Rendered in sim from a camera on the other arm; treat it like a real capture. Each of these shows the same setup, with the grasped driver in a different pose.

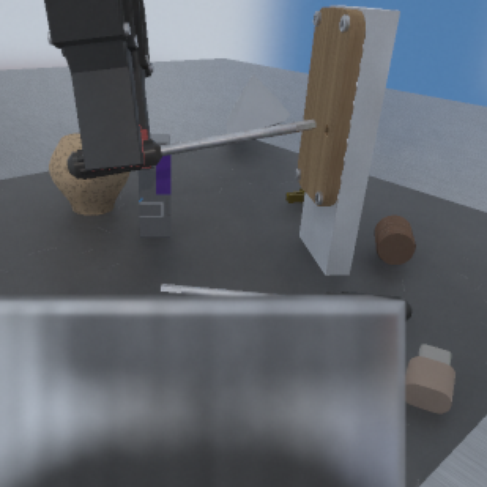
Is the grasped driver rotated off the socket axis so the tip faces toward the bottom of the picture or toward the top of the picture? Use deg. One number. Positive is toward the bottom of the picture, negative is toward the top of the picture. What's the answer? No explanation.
-10
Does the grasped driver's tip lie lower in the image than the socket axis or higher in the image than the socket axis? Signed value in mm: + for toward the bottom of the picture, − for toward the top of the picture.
-3.1
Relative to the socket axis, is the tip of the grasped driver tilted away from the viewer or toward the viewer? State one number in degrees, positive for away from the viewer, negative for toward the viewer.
3
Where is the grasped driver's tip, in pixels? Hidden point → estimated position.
[314, 124]
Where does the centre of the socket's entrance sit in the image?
[326, 131]
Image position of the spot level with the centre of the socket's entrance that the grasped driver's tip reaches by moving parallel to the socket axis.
[329, 124]
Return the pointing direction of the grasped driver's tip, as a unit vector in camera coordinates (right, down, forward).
[0.97, -0.21, 0.15]

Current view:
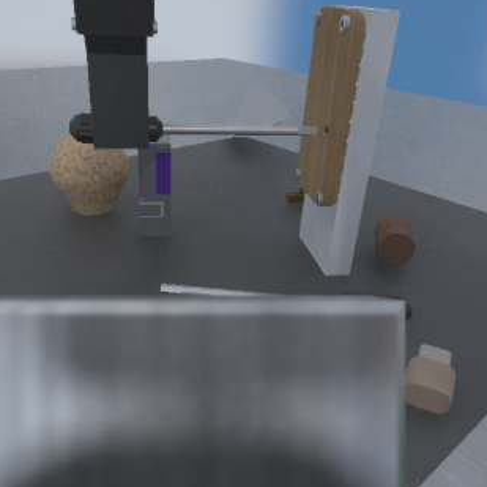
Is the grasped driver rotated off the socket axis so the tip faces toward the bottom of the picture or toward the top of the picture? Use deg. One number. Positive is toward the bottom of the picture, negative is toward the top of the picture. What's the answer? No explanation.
0
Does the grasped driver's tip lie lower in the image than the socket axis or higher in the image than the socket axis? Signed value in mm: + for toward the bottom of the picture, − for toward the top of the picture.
0.0
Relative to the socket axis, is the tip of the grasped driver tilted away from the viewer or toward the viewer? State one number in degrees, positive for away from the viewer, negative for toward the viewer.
0
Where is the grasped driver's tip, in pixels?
[317, 130]
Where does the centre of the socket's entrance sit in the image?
[326, 131]
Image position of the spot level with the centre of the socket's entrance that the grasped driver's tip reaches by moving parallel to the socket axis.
[326, 131]
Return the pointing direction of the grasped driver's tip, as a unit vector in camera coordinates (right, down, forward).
[0.99, -0.03, 0.15]

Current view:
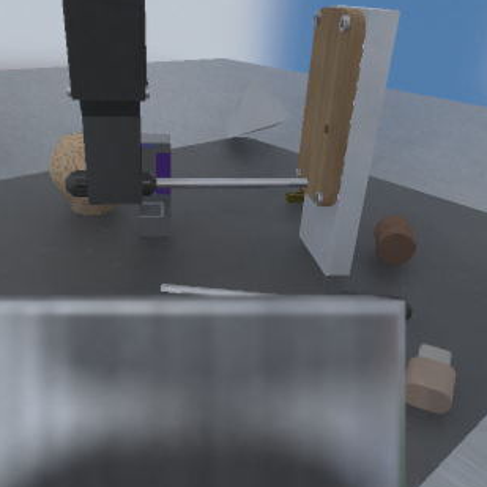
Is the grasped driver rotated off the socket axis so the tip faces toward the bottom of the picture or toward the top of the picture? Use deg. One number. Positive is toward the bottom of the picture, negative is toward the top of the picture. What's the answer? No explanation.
0
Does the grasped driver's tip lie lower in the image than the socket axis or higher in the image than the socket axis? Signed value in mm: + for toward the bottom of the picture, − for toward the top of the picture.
25.0
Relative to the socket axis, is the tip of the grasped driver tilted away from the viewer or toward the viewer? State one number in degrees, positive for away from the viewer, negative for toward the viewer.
0
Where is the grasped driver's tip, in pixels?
[306, 182]
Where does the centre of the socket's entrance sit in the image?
[326, 131]
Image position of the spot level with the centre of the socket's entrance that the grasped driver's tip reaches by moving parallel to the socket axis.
[322, 182]
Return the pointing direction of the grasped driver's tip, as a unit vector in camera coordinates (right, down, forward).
[0.99, -0.03, 0.15]

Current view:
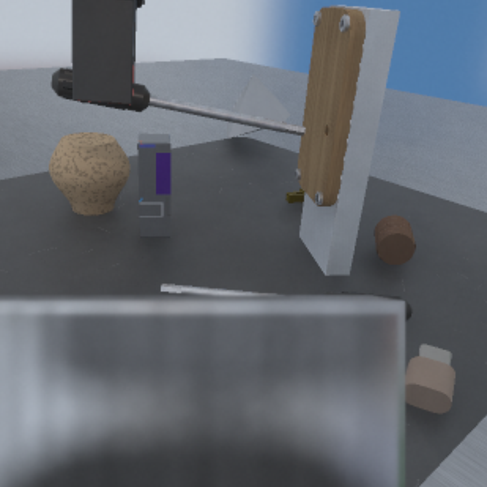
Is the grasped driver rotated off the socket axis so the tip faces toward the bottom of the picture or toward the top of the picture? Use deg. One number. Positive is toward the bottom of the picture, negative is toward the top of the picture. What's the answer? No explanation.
10
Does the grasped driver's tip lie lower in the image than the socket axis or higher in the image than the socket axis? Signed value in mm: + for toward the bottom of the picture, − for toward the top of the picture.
0.4
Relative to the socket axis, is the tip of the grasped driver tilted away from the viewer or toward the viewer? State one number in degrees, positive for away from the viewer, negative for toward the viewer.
2
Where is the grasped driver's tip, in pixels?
[304, 131]
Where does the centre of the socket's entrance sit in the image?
[326, 131]
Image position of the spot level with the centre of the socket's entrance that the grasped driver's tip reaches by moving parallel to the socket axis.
[327, 131]
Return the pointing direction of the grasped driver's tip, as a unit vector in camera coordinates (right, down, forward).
[0.96, 0.12, 0.24]

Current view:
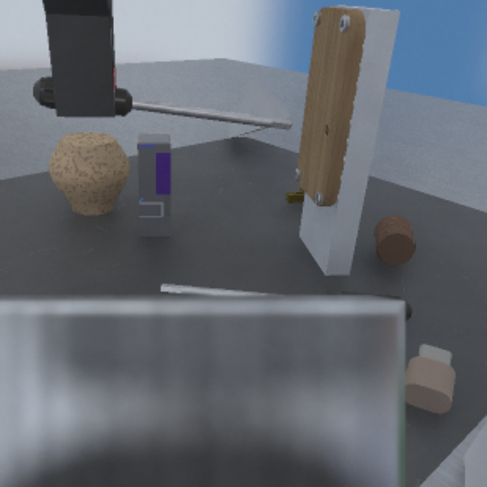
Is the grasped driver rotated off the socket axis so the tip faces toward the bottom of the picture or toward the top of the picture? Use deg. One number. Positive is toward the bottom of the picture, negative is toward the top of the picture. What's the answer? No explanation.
6
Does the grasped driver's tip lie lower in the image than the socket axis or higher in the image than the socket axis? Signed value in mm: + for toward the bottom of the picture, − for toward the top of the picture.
-2.5
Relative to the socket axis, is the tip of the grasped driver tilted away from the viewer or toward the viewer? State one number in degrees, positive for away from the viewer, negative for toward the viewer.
1
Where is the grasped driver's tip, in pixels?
[290, 125]
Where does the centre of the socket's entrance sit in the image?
[326, 131]
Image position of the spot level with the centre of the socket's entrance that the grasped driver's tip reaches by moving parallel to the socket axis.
[328, 125]
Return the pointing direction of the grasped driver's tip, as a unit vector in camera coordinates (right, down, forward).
[0.98, 0.07, 0.21]

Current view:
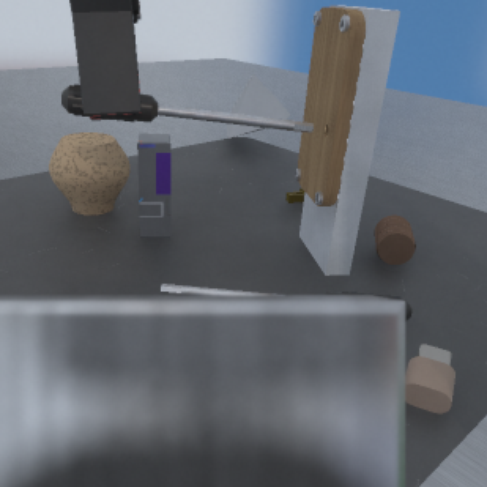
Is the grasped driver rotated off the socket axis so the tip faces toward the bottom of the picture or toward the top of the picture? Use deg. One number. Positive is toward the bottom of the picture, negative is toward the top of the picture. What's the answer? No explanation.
6
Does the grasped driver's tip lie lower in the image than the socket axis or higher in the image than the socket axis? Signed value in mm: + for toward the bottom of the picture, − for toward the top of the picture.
-1.2
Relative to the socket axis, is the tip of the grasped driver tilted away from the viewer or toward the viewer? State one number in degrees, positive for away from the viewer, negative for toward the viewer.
2
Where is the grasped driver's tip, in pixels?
[312, 128]
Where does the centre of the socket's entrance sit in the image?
[326, 131]
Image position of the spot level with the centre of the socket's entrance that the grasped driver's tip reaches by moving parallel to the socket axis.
[326, 128]
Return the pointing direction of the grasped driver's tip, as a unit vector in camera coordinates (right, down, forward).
[0.98, 0.06, 0.21]
